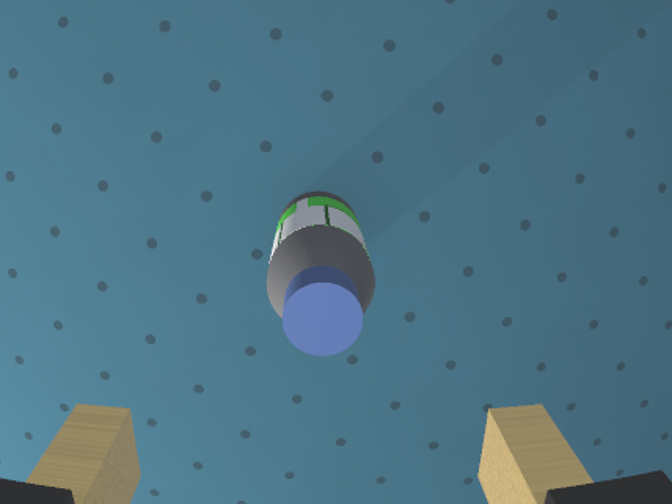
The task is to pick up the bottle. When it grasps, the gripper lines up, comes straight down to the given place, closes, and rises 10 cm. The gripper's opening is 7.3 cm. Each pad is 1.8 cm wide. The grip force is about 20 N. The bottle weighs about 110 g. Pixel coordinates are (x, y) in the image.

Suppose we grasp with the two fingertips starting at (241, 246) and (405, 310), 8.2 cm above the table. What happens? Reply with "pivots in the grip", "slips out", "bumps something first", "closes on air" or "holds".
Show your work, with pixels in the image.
Way in: clear.
The fingers overlap it by 3.9 cm from their tips.
Width at the pads: 4.3 cm
Once gripped, the pads press on it head-on.
Weight: about 110 g
Center of mass: (319, 260), 0.2 cm horizontally from the middle of where it's gripped
The pads can hold that.
Answer: holds
